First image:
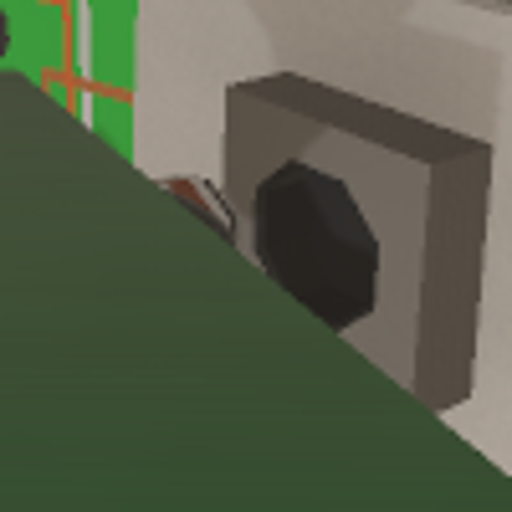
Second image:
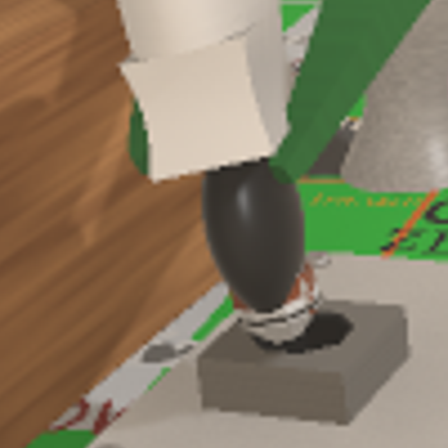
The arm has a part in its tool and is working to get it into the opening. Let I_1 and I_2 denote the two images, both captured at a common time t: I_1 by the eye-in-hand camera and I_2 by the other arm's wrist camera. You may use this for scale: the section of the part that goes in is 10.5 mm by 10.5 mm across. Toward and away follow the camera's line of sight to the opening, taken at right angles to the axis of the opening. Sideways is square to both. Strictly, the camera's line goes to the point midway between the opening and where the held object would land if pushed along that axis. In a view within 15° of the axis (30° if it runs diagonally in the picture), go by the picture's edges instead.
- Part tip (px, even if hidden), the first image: (221, 238)
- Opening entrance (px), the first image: (312, 246)
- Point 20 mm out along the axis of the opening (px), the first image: (125, 310)
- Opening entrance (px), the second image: (302, 331)
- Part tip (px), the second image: (286, 335)
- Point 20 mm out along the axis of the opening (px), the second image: (287, 193)
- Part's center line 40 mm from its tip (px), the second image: (207, 44)
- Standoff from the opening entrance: 3 mm
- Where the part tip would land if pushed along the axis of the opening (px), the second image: (288, 356)
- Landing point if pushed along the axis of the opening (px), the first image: (245, 230)
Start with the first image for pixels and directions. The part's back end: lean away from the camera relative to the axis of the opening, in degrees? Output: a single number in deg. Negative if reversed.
-7
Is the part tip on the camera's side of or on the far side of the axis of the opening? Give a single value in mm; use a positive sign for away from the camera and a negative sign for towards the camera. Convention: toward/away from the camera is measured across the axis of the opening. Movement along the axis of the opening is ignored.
+7
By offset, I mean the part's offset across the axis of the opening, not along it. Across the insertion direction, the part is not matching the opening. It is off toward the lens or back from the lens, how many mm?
Back from the lens, 7 mm.
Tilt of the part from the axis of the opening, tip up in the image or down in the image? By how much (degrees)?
Down, 8°
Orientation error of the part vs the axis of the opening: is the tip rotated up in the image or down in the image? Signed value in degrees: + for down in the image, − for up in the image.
+8
